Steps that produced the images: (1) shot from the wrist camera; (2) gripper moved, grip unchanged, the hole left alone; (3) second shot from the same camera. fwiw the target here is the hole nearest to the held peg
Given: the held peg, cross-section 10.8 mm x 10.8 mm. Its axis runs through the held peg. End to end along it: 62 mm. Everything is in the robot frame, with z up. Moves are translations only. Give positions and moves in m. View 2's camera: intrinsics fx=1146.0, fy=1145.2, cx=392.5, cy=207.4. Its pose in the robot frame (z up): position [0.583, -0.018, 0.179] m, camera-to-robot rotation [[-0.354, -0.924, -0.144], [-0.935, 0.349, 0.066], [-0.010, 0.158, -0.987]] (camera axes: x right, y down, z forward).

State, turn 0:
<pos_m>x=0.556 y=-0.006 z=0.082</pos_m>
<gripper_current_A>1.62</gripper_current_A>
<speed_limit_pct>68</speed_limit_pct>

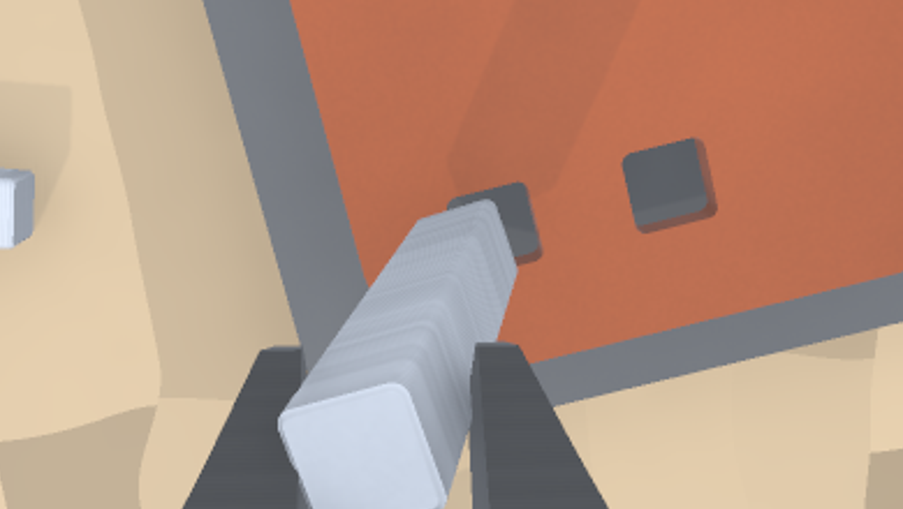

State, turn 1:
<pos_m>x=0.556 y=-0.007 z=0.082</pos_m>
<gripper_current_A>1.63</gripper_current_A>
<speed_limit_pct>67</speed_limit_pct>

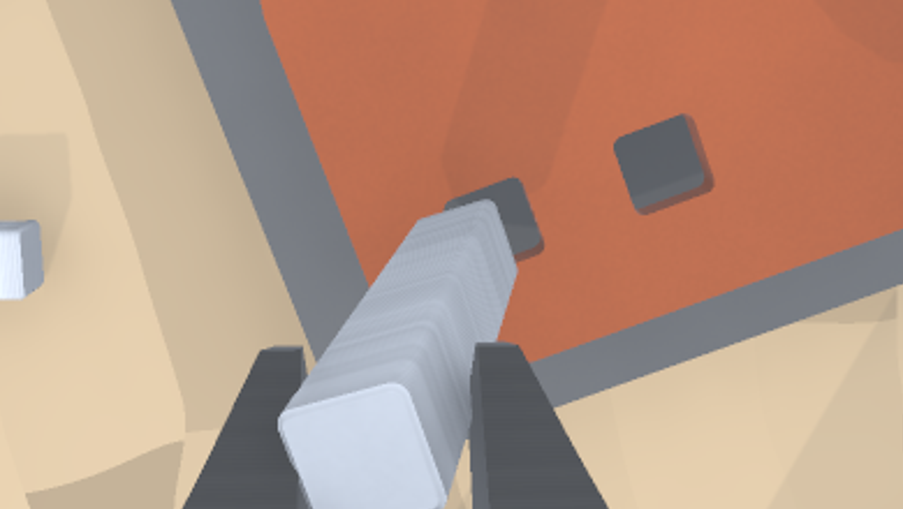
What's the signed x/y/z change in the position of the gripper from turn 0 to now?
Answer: x=0.000 y=-0.001 z=0.000

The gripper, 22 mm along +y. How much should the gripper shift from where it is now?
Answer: x=0.000 y=0.022 z=0.000
